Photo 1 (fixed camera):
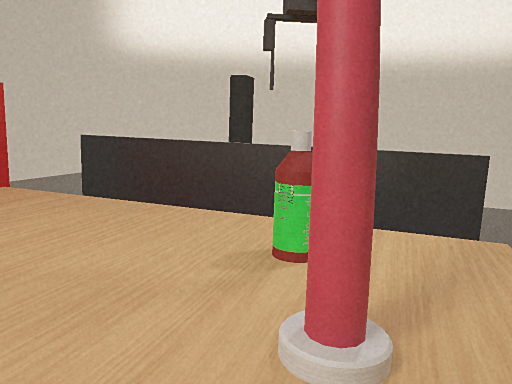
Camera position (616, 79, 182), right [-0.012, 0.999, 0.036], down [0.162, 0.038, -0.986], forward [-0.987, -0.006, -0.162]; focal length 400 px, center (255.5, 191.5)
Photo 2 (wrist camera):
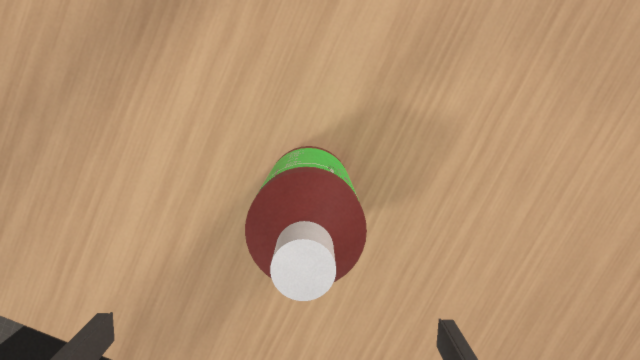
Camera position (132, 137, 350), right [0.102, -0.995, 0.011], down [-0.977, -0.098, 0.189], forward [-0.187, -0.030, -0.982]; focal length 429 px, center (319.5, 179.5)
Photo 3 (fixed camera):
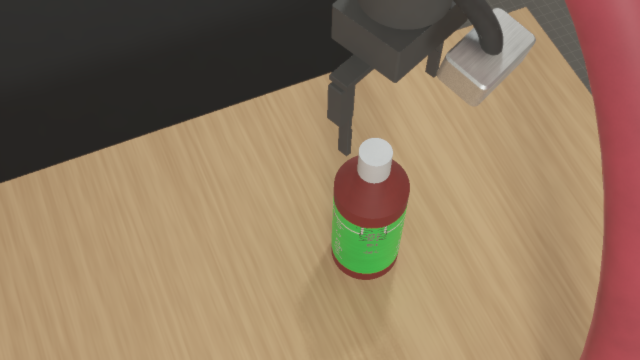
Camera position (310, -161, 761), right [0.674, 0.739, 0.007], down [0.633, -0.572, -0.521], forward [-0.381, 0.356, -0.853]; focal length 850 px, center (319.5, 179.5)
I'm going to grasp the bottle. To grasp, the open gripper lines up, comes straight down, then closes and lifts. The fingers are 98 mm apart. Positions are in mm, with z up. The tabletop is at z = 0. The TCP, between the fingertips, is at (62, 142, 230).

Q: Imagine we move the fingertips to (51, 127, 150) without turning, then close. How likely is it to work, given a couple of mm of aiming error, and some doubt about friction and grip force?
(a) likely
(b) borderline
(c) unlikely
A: b

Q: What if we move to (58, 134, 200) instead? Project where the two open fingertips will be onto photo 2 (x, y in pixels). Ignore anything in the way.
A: (173, 296) and (434, 301)

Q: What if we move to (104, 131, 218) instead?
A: (169, 187) and (480, 194)
